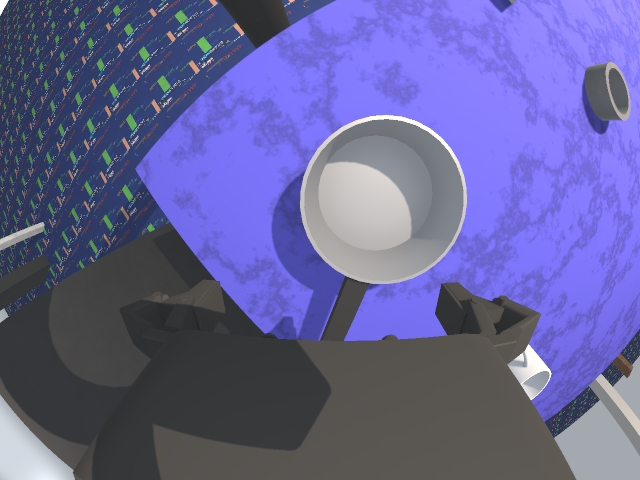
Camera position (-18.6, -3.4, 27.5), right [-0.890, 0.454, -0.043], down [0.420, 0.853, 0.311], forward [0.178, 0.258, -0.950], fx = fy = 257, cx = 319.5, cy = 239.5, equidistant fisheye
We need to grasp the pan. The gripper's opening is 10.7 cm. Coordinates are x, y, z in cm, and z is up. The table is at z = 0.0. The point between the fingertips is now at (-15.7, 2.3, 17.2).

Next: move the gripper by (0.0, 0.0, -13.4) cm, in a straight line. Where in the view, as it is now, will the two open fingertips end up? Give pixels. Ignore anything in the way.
(276, 226) and (386, 226)

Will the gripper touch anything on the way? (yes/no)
no

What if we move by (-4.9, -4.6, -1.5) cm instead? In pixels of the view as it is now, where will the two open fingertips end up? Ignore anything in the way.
(266, 162) and (481, 170)

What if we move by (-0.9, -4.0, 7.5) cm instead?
(57, 296) and (556, 315)
